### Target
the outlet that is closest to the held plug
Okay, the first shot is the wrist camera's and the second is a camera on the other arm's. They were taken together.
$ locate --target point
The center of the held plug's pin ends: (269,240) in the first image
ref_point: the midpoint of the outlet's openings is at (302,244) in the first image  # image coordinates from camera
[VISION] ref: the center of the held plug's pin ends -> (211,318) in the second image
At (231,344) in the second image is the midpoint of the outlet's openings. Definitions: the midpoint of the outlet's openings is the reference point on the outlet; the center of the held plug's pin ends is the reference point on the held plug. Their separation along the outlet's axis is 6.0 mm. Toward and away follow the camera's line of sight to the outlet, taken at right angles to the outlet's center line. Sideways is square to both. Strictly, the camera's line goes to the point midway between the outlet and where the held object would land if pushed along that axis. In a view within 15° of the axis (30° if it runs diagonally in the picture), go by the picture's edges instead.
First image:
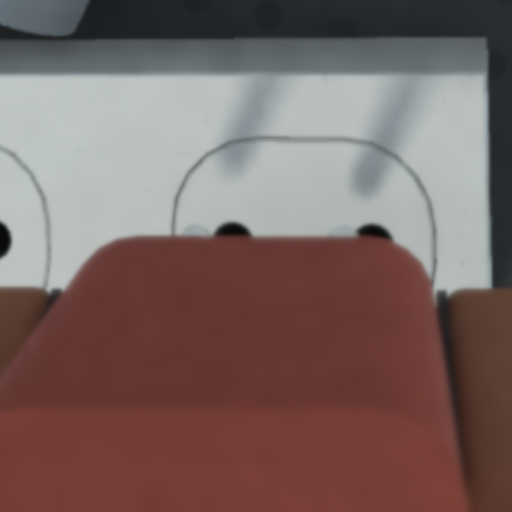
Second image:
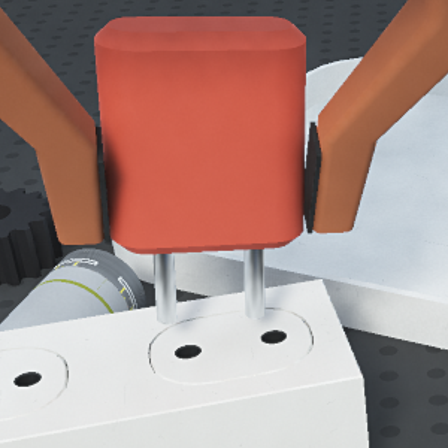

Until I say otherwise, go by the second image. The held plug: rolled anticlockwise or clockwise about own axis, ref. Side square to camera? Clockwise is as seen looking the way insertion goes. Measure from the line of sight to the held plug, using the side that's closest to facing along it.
Anticlockwise
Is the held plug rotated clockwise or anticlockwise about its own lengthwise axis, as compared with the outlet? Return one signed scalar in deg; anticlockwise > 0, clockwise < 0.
-1
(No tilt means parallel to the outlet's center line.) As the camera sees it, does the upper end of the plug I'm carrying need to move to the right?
No
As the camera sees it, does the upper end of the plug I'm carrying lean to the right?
Yes
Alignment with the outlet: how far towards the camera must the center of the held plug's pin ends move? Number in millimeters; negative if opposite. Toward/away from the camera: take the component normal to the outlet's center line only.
2.2
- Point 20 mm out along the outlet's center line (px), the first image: (274,298)
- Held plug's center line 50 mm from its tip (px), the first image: (219,428)
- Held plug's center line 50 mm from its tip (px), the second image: (204,98)
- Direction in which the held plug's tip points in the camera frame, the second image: [-0.07, 0.84, 0.54]
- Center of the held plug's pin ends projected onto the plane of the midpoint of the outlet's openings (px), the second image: (215,341)
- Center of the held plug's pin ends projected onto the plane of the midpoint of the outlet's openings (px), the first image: (278,226)
